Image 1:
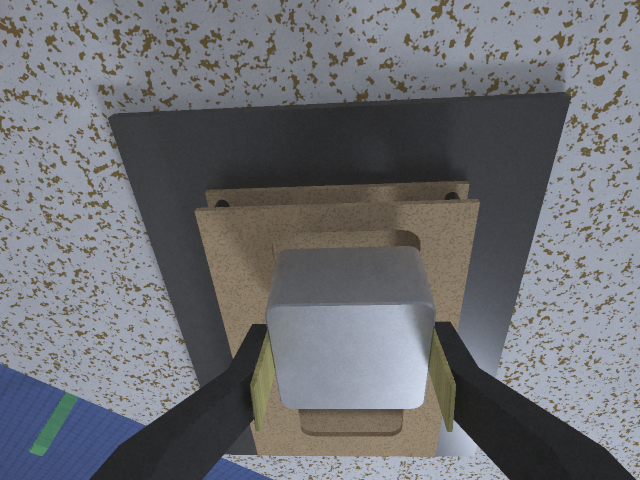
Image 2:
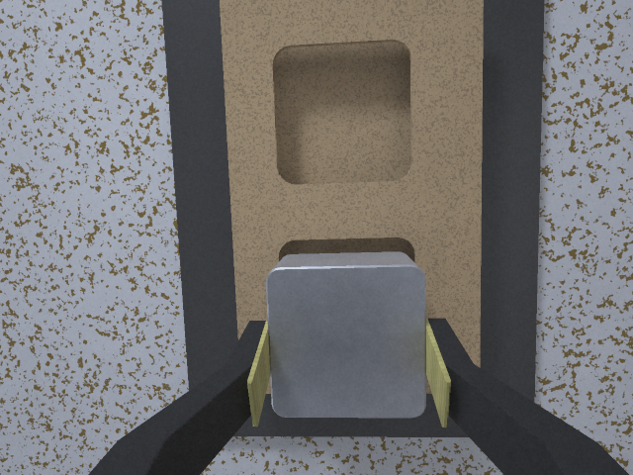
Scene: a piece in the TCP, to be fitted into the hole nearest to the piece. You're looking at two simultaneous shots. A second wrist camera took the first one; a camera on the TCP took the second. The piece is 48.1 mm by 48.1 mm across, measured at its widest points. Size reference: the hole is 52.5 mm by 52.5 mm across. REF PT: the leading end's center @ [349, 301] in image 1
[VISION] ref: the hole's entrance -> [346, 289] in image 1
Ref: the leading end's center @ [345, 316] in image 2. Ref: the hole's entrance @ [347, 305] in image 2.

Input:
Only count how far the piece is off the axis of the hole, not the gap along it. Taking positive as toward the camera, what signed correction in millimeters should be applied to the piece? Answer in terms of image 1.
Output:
-1.9 mm
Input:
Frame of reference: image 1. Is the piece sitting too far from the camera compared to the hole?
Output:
No
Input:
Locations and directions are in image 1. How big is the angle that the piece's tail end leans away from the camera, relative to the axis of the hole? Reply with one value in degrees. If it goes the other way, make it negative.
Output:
0.0
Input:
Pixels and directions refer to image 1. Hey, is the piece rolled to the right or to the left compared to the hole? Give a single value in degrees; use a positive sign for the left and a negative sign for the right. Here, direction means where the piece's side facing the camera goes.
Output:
0.0
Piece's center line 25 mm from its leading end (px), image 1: [350, 356]
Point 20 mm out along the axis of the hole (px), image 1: [347, 328]
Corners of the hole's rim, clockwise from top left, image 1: [269, 233], [422, 229], [412, 337], [285, 338]
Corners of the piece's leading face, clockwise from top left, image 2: [280, 255], [409, 252], [410, 377], [285, 377]
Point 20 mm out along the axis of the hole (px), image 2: [348, 321]
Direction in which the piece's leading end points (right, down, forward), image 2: [0.06, -0.11, 0.99]
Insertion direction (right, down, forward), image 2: [0.06, -0.11, 0.99]
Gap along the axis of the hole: 8.6 mm
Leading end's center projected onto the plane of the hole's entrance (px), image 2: [345, 310]
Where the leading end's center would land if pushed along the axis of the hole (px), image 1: [348, 285]
